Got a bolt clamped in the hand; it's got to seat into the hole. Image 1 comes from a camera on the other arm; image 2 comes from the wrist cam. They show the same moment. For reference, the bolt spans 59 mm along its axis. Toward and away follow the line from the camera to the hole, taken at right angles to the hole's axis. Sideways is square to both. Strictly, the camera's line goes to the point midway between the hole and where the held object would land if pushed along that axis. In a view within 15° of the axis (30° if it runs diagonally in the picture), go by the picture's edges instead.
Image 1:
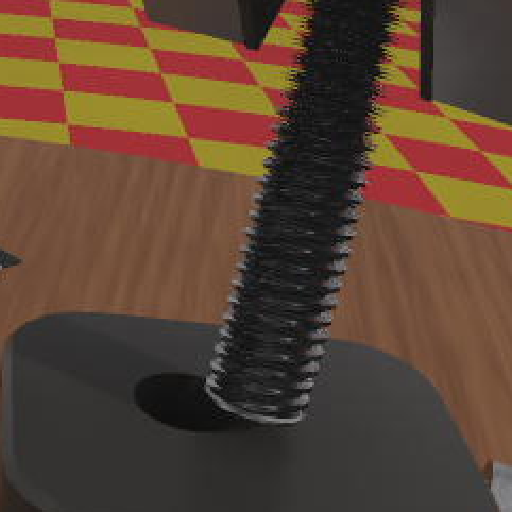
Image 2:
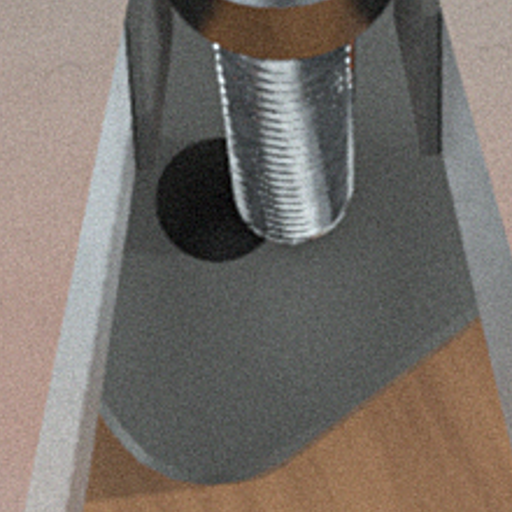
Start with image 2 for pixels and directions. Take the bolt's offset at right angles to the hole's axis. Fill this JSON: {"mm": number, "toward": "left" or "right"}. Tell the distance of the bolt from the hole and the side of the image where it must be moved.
{"mm": 7.5, "toward": "left"}
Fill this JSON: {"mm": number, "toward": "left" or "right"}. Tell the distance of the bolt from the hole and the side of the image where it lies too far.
{"mm": 7.5, "toward": "right"}
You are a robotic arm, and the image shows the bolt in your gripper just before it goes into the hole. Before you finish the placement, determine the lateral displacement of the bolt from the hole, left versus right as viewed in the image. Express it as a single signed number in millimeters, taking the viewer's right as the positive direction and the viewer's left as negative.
+7.5 mm
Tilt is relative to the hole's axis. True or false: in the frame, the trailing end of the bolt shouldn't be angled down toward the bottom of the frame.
False
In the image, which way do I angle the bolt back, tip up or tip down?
Tip up
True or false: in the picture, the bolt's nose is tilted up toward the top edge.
False
